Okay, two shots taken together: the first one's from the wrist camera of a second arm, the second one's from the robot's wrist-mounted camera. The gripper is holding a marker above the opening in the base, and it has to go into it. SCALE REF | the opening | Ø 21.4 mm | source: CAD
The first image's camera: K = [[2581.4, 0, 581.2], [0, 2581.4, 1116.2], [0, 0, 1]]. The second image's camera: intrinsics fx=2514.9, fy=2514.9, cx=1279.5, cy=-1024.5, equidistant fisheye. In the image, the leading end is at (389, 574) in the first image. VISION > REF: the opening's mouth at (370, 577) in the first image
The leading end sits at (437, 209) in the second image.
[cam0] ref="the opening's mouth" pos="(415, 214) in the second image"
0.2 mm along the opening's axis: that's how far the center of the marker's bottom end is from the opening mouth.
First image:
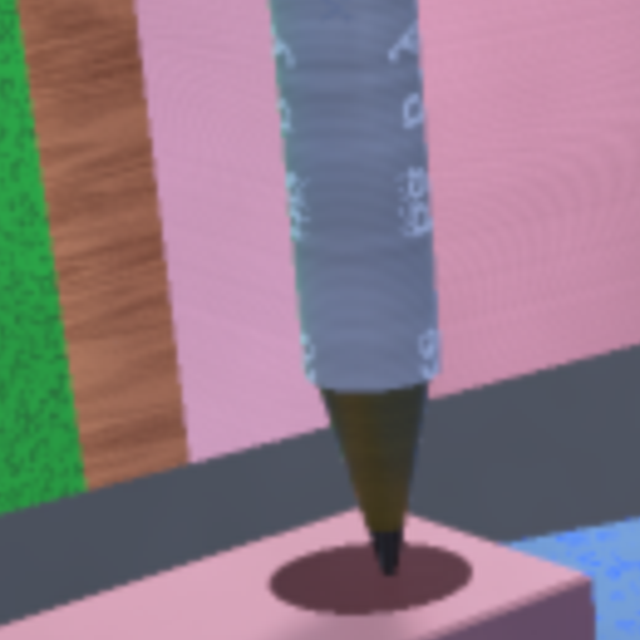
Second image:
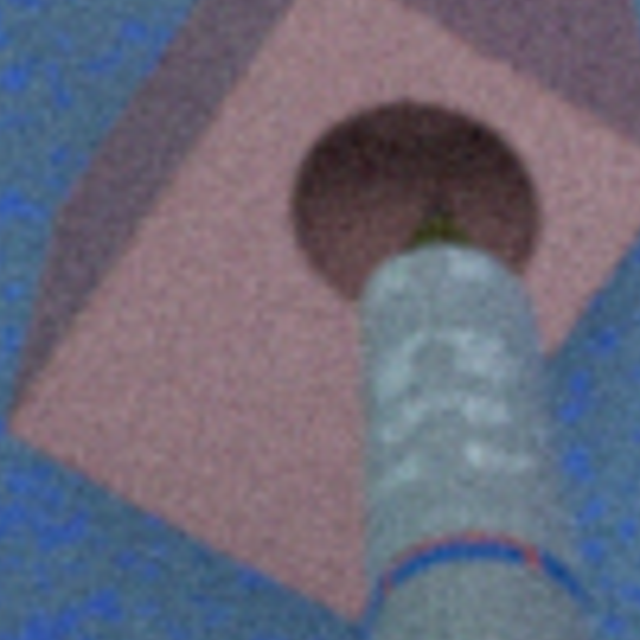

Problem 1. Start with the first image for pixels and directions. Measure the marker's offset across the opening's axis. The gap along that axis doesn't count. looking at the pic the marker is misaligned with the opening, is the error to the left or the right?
to the right

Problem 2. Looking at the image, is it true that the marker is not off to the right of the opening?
No
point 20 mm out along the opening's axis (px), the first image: (354, 386)
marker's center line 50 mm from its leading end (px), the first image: (348, 66)
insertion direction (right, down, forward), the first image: [0.04, 0.85, 0.53]
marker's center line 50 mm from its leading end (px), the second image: (468, 520)
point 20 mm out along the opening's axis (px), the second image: (423, 322)
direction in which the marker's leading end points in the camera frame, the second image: [-0.34, 0.04, 0.94]
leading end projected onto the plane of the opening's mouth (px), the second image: (437, 208)
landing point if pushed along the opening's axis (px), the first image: (389, 575)

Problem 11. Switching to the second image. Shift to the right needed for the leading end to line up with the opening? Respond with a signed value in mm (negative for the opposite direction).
-1.9

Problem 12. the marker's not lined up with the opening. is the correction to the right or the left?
to the left
